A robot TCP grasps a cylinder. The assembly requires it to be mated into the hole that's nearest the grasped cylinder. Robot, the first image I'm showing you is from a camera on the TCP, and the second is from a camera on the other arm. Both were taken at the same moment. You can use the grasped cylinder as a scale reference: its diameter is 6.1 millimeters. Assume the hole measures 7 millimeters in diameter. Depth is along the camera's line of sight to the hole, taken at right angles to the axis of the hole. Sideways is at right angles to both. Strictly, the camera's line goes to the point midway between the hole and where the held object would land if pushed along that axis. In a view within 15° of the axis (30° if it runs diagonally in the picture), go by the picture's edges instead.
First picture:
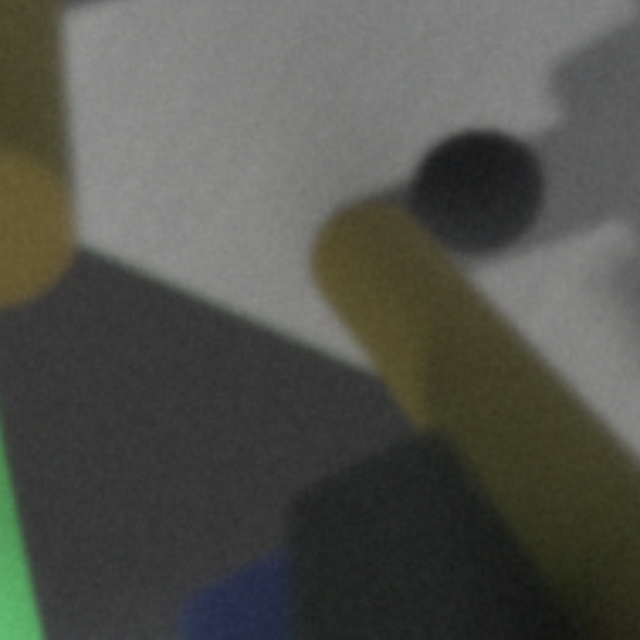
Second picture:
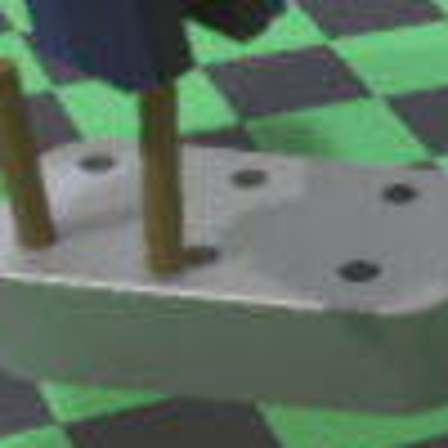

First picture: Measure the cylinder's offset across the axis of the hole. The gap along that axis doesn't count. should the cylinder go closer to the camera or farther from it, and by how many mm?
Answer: closer to the camera, 1 mm

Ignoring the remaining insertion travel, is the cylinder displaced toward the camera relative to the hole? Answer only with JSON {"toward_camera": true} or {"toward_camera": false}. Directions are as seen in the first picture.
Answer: {"toward_camera": false}

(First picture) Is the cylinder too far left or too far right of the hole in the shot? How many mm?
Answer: Left, 6 mm

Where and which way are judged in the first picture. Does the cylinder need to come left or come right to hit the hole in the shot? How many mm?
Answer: Right, 6 mm

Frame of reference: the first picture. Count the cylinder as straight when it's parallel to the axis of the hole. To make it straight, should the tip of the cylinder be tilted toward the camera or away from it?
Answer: The tip should be tilted 3° toward the camera.

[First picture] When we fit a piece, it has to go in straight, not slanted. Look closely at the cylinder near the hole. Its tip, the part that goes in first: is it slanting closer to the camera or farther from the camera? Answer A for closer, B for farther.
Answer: B

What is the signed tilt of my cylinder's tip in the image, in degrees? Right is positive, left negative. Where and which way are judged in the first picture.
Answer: -9°
